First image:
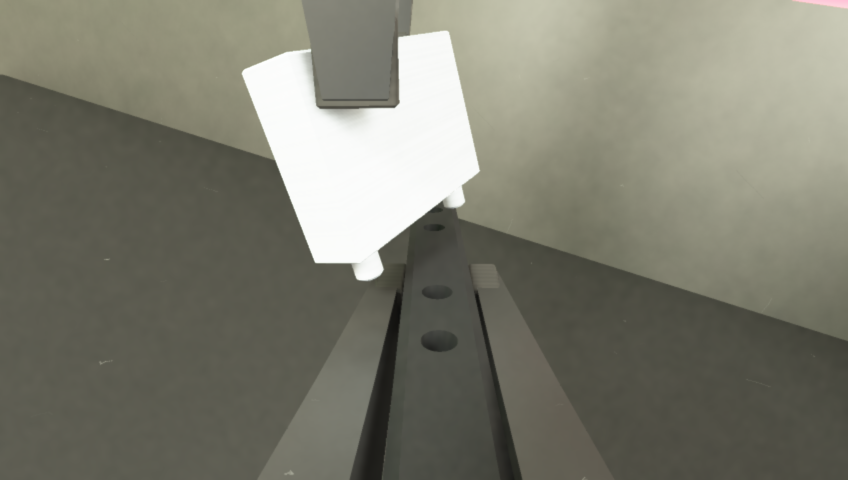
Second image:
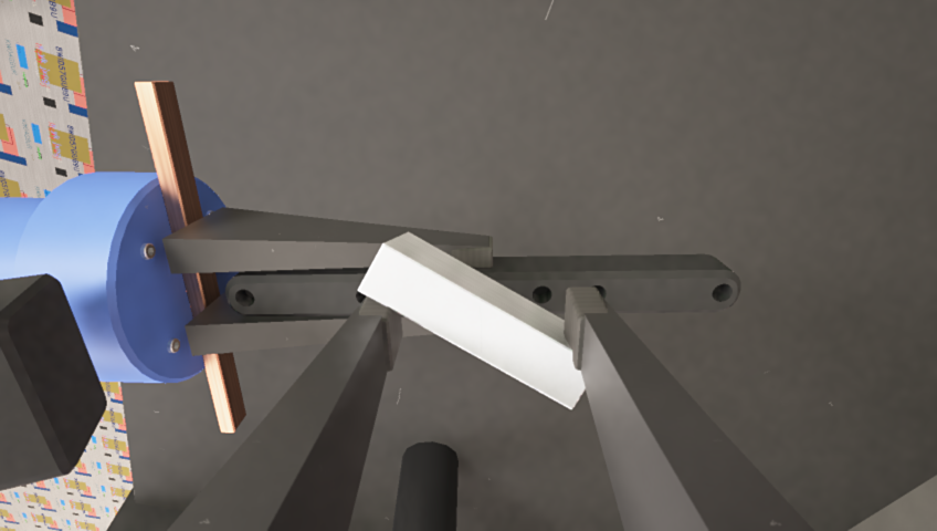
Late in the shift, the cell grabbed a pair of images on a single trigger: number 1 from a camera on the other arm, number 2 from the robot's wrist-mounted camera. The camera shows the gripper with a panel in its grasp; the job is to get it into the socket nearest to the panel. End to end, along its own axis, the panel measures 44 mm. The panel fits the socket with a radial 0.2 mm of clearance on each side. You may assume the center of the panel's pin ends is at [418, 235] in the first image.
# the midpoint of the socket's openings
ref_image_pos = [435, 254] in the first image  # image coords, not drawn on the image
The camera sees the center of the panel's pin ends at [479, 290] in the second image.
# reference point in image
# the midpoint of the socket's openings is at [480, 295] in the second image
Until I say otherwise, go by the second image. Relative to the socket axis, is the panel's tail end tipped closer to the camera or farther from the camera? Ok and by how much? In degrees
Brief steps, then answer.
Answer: If it were straight, the panel would be seen about 26° from end-on
It's seen about 11° from end-on
Its tail end leans 26 - 11 = 15° closer to the camera, so its leading end points farther from the camera
Final answer: Closer, 15°
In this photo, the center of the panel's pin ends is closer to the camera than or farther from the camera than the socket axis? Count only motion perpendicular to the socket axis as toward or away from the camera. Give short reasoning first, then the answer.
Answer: The second image: leading end at [479, 290], socket at [480, 295]
The first image: leading end at [418, 235], socket at [435, 254]
Let g be the gap along the axis, d the offset away from the second image's camera, and s the offset to the right in the second image
s ≈ -0.1 mm
In the second image it looks -1.5 mm out along the axis: 0.44 g + 0.9 d = -1.5
In the first image it looks 4.6 mm out along the axis: 0.92 g + 0.39 s = 4.6
Solving: g = 5.0 mm, d = -4.1 mm
Final answer: Closer
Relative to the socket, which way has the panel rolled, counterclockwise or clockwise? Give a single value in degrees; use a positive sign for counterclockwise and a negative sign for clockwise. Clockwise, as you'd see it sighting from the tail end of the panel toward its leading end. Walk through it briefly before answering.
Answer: Across its leading end, its midline runs from [415, 254] to [543, 326]
Matched to the socket, that would run from [406, 291] to [553, 289]
So it's rolled about 31° clockwise
Final answer: -31
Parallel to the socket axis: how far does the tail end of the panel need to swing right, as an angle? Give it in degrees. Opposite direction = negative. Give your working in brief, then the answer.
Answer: Leading end at [479, 290]
30 mm back along its center line: [479, 313]
If it were straight, that would be at [479, 341]
The difference has a component of 0.1 px left
At about 3.91 px/mm, that's 0.1 / 3.91 = 0.0 mm
Its tail end leans asin(0.0 / 30) = 0° that way
Final answer: 0
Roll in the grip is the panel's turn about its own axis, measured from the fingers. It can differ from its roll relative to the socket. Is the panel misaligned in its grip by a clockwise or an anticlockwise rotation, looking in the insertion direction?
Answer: Clockwise
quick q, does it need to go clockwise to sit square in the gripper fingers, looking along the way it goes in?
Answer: no
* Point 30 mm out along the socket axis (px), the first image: [435, 133]
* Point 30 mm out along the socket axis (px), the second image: [480, 344]
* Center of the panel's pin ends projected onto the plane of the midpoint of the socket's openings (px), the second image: [479, 284]
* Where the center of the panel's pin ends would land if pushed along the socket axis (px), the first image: [419, 254]
